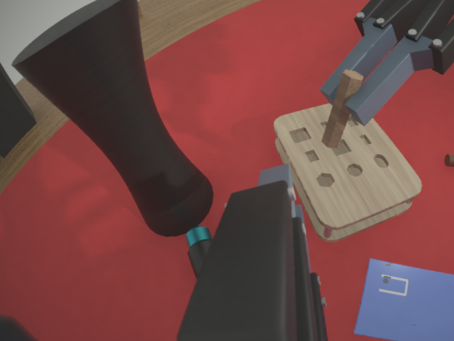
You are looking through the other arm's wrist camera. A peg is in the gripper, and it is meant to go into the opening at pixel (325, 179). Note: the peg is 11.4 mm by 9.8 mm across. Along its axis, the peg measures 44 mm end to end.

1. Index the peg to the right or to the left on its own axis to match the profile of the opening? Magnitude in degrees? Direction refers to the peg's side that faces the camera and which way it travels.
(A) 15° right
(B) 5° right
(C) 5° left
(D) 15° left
D
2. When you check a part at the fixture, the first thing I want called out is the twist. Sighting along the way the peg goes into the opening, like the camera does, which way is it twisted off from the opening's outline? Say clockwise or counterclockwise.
counterclockwise
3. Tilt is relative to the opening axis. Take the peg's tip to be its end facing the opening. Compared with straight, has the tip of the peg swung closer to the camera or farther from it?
closer
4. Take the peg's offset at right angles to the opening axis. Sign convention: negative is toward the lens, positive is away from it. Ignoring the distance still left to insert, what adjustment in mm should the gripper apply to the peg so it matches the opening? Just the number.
-12.0
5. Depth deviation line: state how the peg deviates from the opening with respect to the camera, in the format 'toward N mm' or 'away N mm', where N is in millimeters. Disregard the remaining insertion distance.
away 12.0 mm
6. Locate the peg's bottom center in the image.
(330, 142)
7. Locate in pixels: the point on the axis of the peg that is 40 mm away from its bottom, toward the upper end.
(350, 82)
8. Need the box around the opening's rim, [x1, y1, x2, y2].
[316, 172, 334, 187]
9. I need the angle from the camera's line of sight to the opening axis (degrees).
36°
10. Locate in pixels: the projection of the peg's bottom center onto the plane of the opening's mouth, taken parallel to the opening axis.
(327, 164)
